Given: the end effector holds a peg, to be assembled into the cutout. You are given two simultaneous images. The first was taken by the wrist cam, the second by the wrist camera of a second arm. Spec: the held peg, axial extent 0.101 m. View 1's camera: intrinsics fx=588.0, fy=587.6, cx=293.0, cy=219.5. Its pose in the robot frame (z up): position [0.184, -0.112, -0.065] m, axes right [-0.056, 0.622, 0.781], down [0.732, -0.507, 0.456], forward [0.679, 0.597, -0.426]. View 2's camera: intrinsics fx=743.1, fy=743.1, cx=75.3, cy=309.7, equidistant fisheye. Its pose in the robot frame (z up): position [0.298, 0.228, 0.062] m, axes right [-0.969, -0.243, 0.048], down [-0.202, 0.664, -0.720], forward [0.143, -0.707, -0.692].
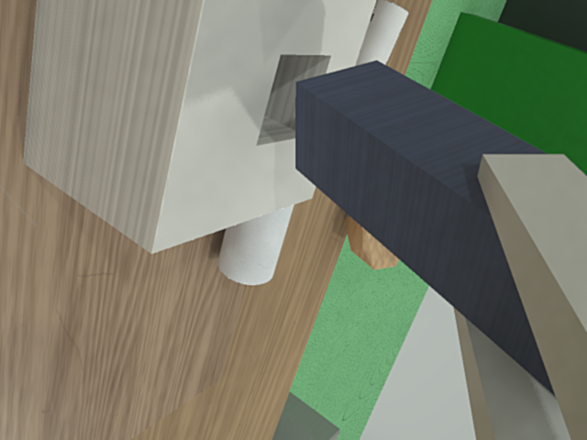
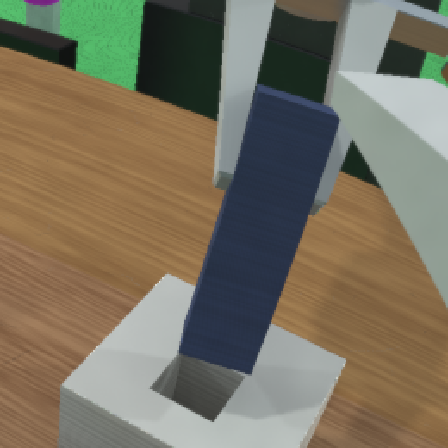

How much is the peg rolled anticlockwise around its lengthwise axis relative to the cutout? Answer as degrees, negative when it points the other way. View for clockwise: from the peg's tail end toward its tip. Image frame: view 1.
20
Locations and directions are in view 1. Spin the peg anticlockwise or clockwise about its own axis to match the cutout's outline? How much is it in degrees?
20° clockwise
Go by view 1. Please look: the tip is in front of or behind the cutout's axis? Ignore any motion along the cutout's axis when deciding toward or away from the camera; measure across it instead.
in front
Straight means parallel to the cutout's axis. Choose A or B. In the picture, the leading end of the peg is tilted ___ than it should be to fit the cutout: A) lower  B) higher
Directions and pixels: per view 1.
B
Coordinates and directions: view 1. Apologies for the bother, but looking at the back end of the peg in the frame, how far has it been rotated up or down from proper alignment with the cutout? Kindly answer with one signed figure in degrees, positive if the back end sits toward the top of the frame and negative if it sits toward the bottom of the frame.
-7°
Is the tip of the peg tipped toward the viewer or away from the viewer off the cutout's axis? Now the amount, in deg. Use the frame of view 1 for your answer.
19° away
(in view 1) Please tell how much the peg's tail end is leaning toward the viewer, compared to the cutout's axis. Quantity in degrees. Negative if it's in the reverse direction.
19
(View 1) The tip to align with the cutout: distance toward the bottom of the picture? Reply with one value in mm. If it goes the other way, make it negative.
0.9
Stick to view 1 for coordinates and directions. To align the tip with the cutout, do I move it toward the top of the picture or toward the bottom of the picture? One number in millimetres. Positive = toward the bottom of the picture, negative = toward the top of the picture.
0.9
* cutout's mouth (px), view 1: (294, 99)
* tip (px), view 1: (335, 115)
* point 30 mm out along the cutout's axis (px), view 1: (371, 135)
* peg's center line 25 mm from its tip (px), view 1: (387, 151)
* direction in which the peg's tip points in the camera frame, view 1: [-0.53, -0.52, 0.67]
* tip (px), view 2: (216, 347)
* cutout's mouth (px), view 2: (198, 382)
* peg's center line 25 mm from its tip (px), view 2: (235, 291)
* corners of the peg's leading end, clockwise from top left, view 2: (184, 322), (250, 342), (250, 375), (177, 353)
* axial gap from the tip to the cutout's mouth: 18.3 mm
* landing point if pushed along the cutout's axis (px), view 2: (208, 378)
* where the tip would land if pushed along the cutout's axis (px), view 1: (288, 93)
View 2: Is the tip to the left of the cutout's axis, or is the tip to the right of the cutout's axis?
right
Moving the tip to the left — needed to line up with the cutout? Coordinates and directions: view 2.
yes
